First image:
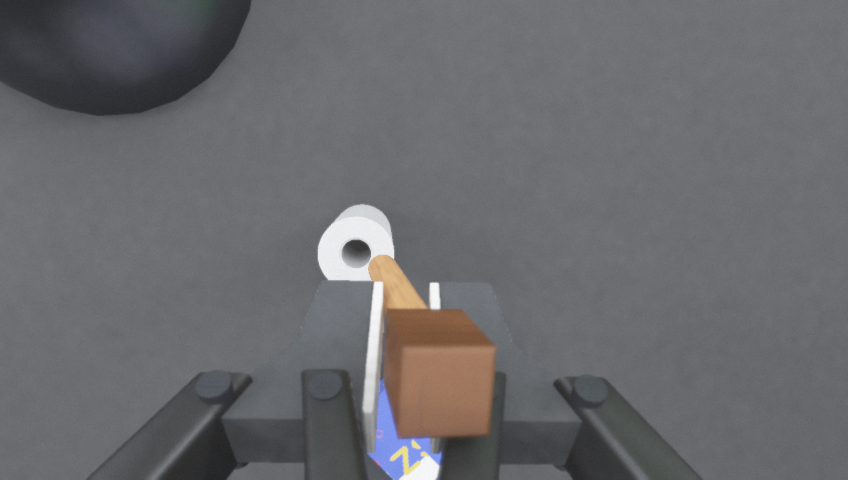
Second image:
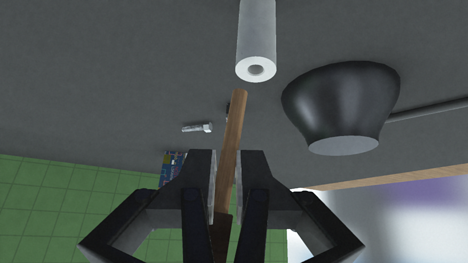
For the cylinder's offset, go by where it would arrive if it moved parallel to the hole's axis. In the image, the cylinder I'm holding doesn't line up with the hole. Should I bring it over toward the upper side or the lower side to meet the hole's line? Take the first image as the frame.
upper
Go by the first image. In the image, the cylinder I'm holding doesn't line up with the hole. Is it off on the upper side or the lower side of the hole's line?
lower
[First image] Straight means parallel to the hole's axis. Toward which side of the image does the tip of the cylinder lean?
Left
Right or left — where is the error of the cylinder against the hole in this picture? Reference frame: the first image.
Right
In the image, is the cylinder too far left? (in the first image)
No
